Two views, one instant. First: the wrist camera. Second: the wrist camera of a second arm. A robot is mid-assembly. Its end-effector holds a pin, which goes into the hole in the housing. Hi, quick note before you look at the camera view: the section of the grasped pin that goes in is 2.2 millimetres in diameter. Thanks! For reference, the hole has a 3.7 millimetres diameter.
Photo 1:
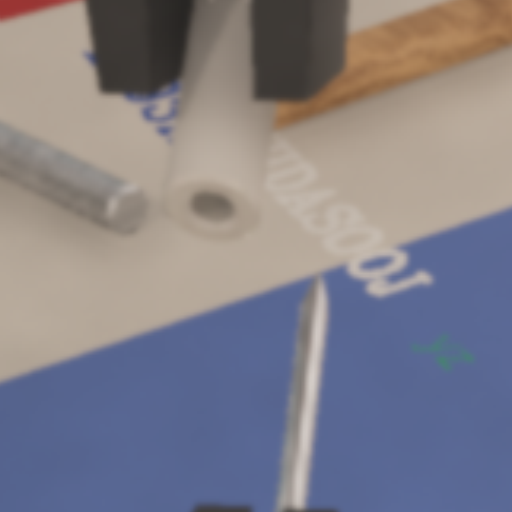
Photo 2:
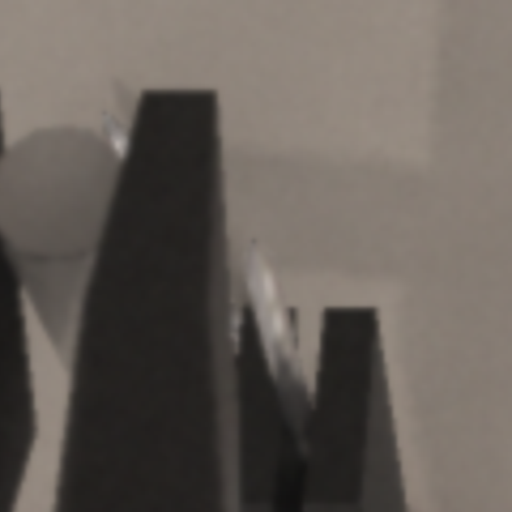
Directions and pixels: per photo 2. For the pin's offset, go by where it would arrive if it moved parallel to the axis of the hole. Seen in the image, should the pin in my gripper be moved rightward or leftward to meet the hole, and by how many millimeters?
Leftward, 9.9 mm
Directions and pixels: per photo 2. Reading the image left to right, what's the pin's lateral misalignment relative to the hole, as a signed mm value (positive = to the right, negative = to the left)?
+9.9 mm
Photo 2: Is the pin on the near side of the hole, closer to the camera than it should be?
No
